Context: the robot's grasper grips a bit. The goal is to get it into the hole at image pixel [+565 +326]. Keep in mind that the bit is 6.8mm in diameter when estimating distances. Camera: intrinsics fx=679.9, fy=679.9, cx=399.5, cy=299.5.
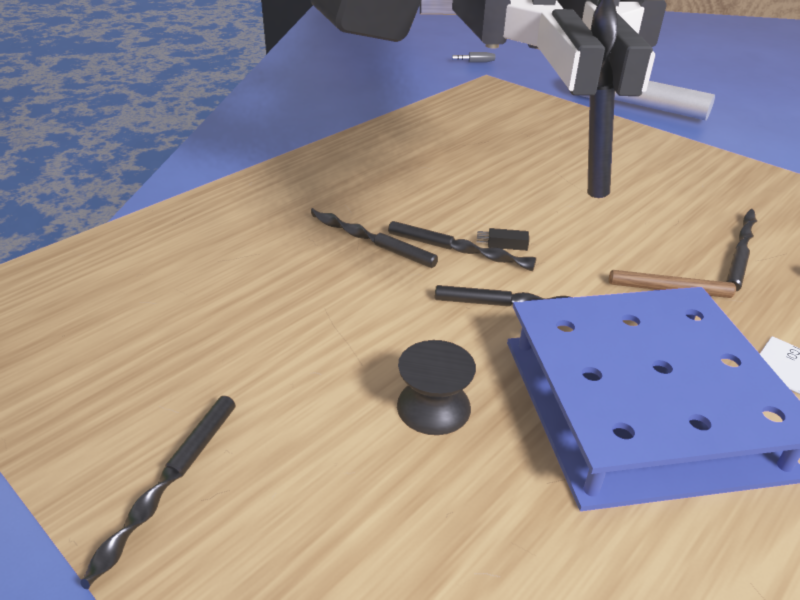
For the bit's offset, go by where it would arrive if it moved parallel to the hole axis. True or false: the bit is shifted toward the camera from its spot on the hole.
True
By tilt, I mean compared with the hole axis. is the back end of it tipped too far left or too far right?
left
